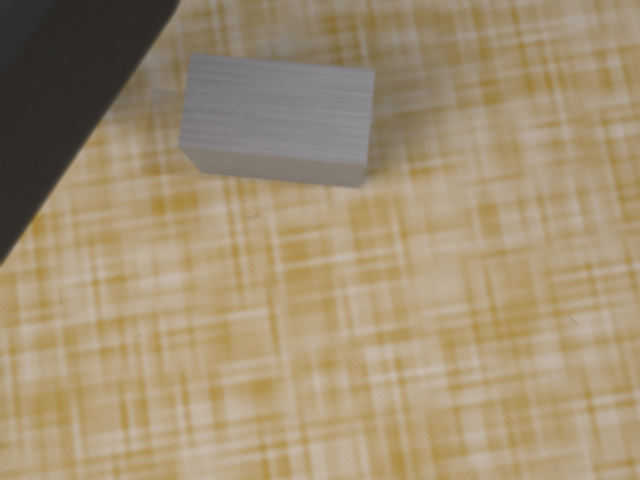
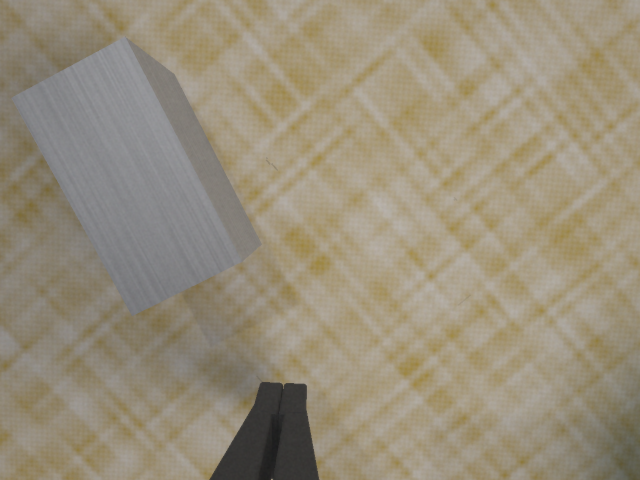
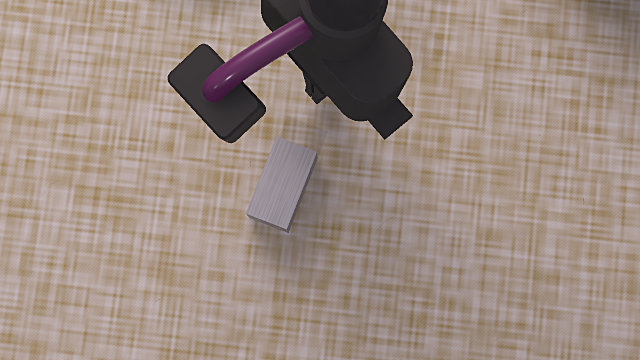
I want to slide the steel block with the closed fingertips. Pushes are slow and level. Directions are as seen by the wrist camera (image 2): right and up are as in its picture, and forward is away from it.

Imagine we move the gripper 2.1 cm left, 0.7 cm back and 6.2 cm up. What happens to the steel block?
It slides, and turns counterclockwise by about 15° (seen from above).

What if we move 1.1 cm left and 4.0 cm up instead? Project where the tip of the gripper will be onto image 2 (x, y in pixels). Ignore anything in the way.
[245, 280]

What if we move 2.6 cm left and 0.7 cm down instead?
[196, 437]

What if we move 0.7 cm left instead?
[260, 413]
